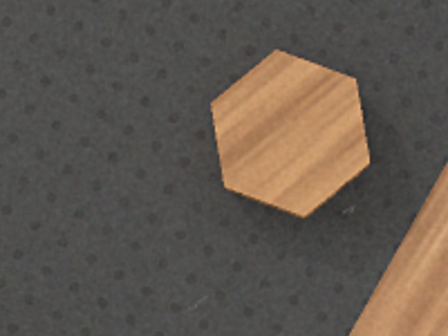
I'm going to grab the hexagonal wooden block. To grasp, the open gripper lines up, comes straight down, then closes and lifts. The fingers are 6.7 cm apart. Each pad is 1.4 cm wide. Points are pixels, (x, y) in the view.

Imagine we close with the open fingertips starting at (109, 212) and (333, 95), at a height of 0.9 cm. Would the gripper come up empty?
Yes.
